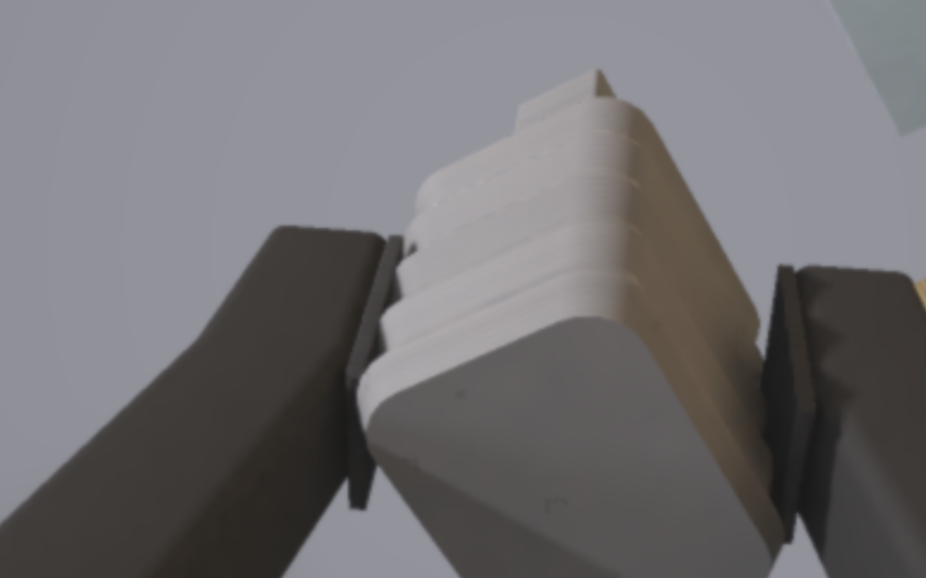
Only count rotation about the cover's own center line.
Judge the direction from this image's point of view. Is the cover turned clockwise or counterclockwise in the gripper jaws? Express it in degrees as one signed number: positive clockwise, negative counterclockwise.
-32
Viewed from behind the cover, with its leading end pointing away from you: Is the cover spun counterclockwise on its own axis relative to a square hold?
Yes
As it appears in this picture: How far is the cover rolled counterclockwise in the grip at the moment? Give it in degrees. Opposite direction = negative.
32
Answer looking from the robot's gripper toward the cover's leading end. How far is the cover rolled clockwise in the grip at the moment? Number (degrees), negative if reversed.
-32
